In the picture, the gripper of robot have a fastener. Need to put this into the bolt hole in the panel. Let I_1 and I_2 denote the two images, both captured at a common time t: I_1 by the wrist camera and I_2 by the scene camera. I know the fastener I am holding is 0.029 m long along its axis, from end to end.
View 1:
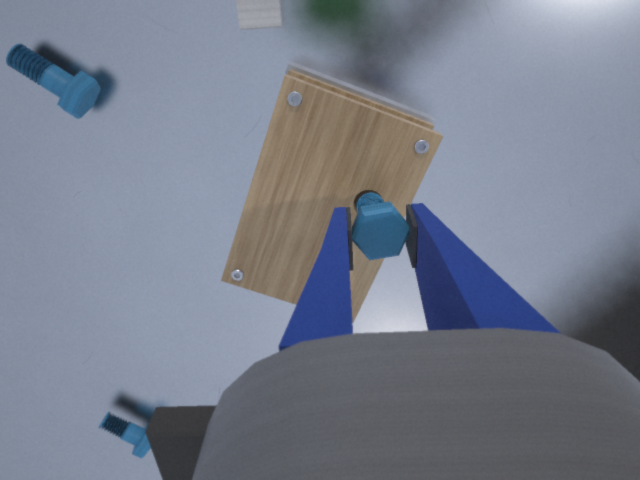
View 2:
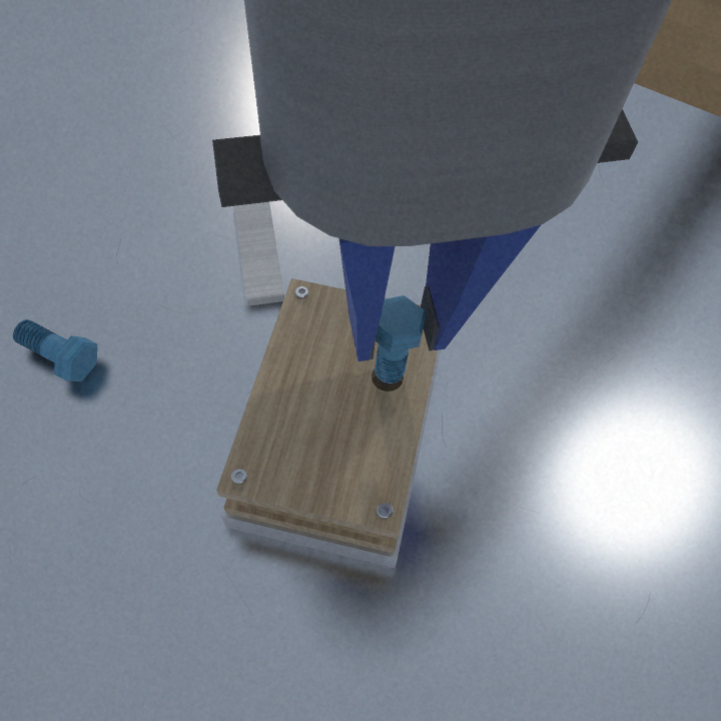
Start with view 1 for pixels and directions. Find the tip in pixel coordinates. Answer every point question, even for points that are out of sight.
(370, 205)
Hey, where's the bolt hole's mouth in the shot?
(368, 203)
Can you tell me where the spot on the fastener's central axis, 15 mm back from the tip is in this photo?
(375, 219)
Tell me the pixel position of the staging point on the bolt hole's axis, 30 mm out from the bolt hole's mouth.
(374, 240)
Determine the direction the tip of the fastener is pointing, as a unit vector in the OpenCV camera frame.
[-0.01, -0.37, 0.93]
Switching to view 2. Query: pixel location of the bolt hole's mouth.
(387, 377)
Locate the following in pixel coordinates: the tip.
(389, 371)
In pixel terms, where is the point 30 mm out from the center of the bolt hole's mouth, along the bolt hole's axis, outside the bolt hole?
(393, 327)
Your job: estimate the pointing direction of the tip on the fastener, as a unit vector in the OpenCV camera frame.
[-0.06, 0.57, 0.82]
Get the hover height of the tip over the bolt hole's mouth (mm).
3
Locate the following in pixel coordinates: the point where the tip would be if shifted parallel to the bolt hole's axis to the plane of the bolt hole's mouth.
(389, 375)
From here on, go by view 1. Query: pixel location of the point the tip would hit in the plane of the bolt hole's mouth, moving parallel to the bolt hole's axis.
(369, 202)
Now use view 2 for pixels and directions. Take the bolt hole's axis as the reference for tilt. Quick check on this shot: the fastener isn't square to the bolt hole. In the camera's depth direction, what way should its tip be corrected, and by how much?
Away from the camera, 5°
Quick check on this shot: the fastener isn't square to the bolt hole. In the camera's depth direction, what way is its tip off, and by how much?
Toward the camera, 5°
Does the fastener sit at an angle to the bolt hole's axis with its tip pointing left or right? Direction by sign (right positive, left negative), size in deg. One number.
-1
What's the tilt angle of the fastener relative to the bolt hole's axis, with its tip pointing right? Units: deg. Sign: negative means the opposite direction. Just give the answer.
-1
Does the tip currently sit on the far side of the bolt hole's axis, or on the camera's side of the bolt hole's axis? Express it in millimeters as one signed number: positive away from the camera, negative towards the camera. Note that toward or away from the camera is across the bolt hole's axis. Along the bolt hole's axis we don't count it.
1
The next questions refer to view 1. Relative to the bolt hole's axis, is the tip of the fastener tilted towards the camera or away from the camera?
away
